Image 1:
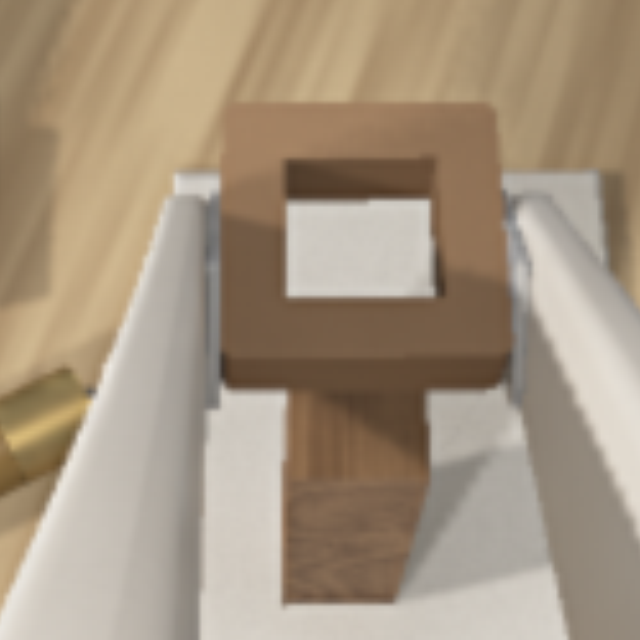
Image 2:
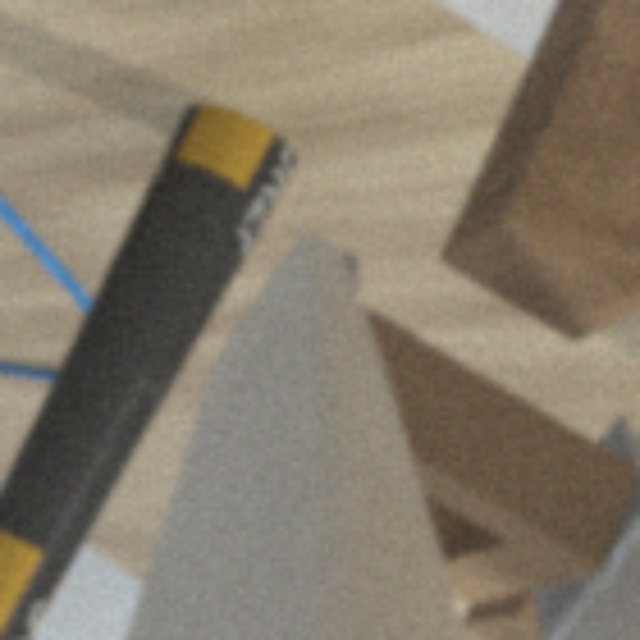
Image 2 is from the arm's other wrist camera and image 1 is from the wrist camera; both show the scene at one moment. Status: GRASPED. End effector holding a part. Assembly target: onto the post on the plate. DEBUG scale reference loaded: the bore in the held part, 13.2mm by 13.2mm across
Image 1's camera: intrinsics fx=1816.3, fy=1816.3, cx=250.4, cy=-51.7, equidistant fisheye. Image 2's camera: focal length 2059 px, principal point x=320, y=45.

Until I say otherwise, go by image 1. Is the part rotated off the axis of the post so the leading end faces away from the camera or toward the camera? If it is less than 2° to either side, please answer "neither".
neither
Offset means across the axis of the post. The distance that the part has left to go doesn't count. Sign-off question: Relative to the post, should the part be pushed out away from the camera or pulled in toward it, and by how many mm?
In toward the camera, 10.3 mm
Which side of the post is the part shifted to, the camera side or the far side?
The far side, 10.3 mm.
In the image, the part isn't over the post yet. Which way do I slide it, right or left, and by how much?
Right, 1.8 mm
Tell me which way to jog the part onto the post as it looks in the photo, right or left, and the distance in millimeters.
Right, 1.8 millimeters
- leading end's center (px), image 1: x=358, y=266
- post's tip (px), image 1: x=358, y=413
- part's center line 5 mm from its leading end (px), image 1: x=361, y=242
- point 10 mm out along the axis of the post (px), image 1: x=364, y=372
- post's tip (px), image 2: x=541, y=282
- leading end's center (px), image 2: x=441, y=417
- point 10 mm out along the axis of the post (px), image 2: x=492, y=398
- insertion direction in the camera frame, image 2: [0.41, -0.79, 0.46]
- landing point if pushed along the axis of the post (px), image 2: x=486, y=314
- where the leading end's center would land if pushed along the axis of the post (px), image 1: x=353, y=309
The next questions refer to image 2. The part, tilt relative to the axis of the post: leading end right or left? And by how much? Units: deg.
0°
